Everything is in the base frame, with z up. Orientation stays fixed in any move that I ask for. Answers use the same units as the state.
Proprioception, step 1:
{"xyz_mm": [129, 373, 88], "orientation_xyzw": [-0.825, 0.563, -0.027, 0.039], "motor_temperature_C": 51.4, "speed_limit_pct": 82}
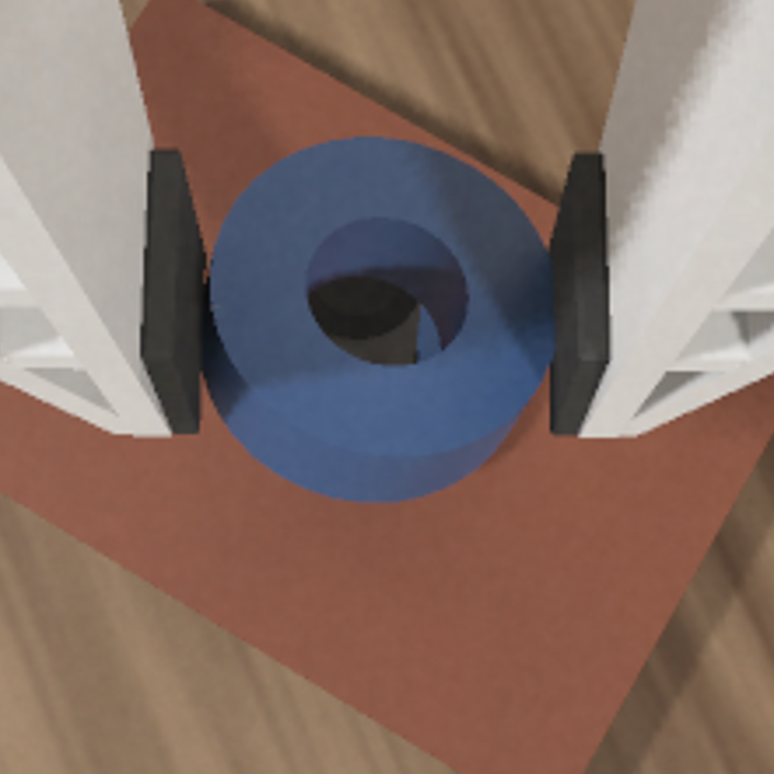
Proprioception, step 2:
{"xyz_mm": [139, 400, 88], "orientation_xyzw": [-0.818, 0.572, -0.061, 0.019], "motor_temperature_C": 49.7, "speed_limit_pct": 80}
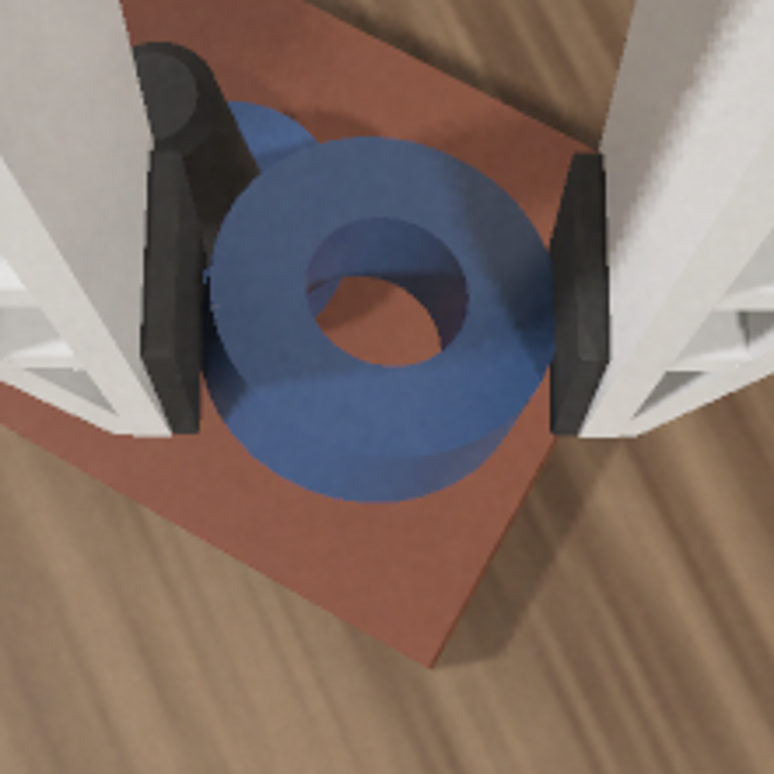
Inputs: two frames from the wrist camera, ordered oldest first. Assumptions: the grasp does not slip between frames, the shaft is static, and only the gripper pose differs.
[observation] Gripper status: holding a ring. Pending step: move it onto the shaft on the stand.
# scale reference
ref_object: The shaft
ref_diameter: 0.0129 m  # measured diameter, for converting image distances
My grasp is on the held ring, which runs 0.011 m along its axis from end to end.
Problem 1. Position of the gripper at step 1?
[129, 373, 88]
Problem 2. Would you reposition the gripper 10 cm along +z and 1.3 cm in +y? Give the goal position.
[139, 413, 188]
